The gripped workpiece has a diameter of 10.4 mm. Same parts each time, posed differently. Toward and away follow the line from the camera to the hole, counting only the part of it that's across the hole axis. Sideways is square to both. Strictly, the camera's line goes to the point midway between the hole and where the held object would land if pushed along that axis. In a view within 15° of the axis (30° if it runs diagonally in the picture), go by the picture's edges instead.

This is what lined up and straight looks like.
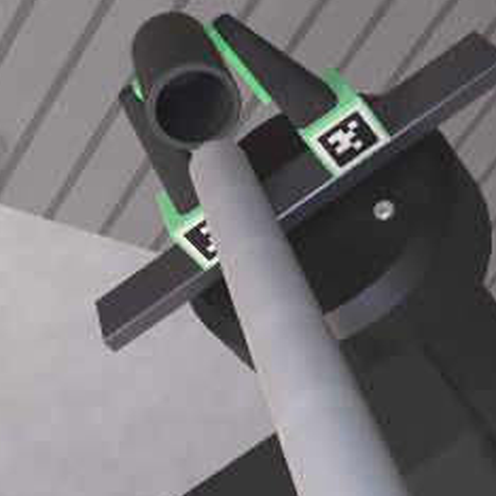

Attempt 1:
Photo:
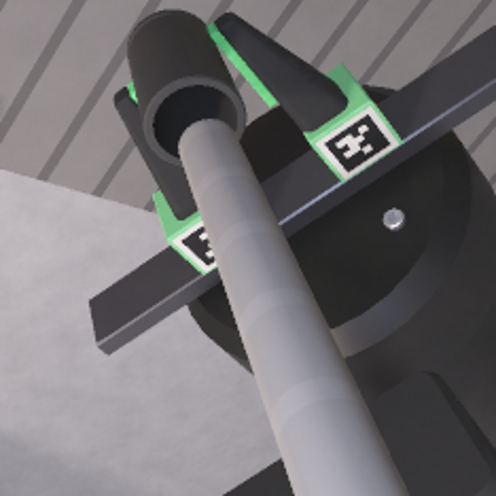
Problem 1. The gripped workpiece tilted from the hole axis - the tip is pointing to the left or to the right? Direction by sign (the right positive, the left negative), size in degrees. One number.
-1
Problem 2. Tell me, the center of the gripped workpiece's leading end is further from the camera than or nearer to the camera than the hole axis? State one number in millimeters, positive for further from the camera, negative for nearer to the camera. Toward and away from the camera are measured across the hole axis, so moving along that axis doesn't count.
-2.3
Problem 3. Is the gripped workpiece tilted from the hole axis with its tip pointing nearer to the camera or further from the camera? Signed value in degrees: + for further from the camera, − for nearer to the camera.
1
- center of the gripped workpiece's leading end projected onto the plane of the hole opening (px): x=195, y=111

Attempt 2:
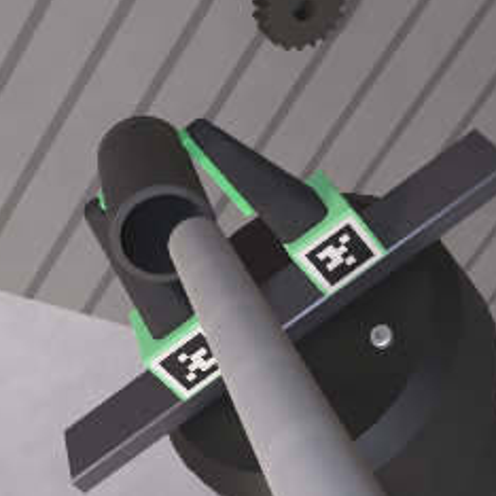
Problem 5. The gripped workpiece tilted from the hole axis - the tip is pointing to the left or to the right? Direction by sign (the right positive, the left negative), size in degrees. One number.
-3
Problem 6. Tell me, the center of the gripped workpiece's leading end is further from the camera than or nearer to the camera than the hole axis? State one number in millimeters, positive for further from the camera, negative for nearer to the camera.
2.9
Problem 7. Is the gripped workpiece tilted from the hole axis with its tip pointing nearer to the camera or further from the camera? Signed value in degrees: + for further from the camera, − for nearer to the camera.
6
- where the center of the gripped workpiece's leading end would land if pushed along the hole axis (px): x=195, y=239

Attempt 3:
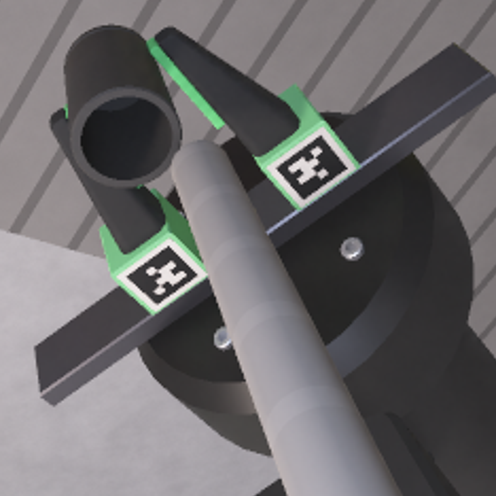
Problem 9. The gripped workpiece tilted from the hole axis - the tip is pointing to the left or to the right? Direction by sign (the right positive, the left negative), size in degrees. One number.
-1
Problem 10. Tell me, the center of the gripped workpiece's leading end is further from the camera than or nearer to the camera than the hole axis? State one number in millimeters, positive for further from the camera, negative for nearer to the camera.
8.4
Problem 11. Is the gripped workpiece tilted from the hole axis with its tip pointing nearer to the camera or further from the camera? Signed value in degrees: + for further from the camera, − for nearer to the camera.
0
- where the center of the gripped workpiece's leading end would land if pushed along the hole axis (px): x=197, y=161

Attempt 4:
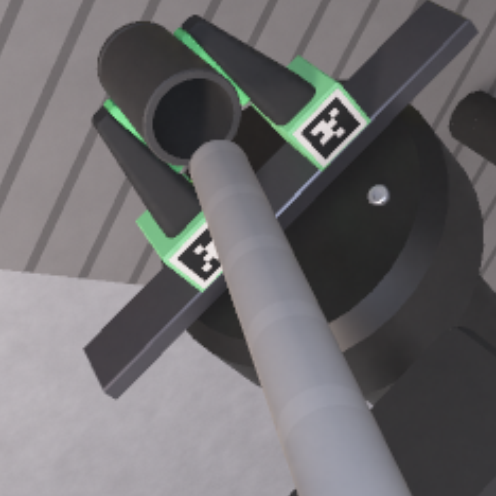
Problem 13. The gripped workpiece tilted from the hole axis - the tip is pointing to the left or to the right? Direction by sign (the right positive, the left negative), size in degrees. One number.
10
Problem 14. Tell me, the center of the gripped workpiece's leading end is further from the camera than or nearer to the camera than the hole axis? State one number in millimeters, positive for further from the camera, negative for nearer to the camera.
3.6
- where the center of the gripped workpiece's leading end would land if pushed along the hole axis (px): x=194, y=140

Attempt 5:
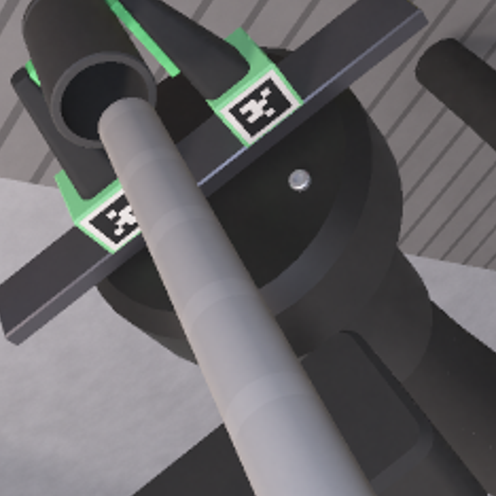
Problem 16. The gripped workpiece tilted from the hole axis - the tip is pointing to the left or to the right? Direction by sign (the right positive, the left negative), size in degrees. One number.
0
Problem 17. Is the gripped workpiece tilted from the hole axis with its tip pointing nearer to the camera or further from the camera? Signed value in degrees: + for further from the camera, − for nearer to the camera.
0
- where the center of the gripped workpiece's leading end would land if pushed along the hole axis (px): x=115, y=99

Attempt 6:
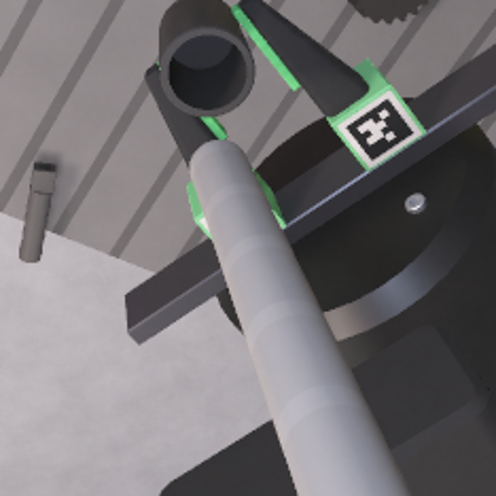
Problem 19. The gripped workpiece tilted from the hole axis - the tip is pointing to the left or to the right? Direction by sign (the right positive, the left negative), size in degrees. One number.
-6
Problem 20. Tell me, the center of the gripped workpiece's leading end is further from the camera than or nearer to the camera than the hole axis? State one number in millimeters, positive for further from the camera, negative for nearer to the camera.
8.5
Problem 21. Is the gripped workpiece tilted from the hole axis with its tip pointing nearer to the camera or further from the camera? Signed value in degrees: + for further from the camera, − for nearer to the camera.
-6
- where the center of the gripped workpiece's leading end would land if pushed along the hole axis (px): x=208, y=112
